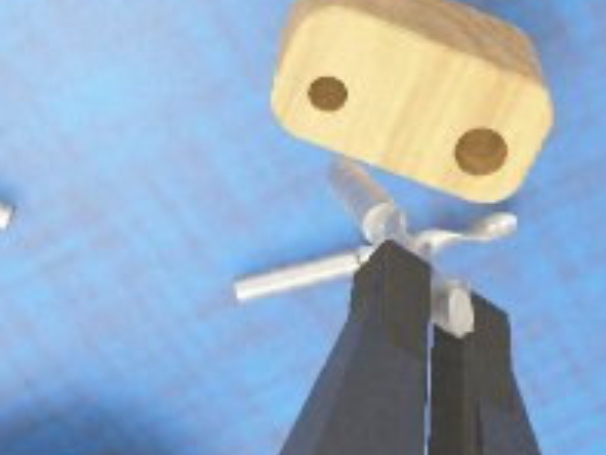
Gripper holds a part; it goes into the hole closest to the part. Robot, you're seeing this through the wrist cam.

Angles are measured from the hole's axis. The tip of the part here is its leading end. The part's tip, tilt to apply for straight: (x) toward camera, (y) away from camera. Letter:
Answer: x

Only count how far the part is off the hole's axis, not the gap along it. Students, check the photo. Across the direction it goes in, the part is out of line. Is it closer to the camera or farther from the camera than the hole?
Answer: Closer

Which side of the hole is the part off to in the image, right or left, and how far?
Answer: Right, 3.4 mm

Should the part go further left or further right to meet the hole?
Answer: left

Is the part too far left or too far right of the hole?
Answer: right

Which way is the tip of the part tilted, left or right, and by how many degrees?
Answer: Left, 12.0 degrees
